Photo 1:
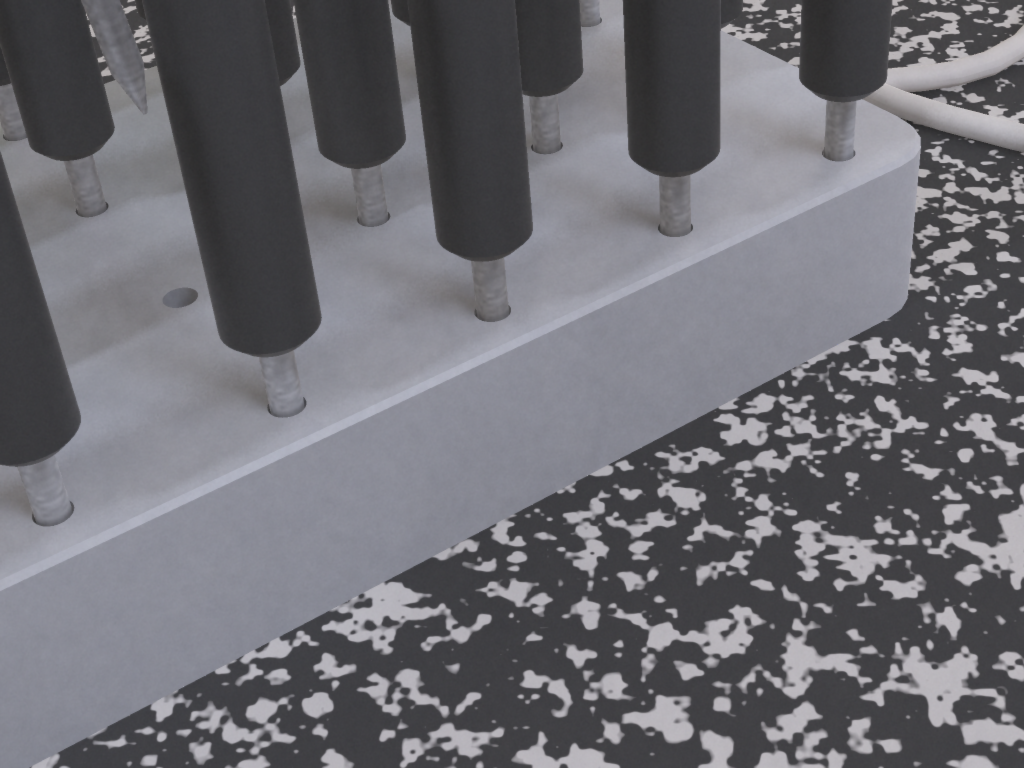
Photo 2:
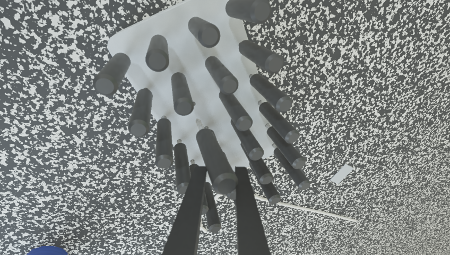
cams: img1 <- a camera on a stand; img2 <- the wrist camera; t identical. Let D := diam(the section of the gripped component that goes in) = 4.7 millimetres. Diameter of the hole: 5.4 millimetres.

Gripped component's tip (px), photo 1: (145, 113)
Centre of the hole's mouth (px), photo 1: (180, 297)
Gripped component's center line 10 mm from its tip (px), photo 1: (119, 48)
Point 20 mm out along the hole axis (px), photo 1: (152, 183)
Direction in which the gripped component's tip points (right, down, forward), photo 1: [0.21, 0.77, 0.60]
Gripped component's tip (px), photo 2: (196, 118)
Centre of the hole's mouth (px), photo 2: (193, 103)
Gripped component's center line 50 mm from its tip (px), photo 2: (206, 141)
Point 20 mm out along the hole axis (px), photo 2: (195, 112)
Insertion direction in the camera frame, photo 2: [-0.24, -0.49, 0.84]
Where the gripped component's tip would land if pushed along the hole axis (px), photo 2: (192, 105)
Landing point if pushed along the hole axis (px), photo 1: (189, 297)
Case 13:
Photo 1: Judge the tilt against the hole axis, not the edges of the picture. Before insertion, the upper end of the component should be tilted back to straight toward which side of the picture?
Right
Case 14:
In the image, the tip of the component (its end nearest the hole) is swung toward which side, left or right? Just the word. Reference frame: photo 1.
right
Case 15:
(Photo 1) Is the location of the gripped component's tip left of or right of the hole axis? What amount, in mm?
Right, 1.3 mm
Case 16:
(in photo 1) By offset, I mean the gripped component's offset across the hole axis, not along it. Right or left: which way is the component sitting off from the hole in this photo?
right
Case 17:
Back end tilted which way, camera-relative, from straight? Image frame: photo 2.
Toward the camera.
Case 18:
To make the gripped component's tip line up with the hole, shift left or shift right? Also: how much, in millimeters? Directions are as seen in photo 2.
Right, 0.6 mm
